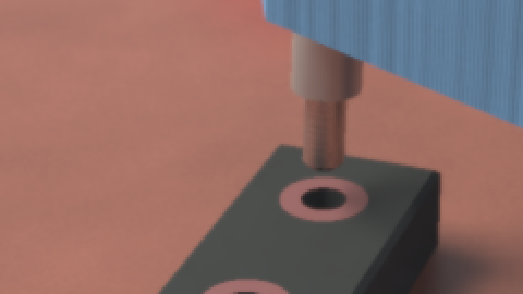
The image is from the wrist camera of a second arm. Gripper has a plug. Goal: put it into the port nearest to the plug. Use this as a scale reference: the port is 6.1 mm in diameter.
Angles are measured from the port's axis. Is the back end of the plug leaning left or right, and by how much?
Right, 2°
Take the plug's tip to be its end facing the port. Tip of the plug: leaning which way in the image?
Left
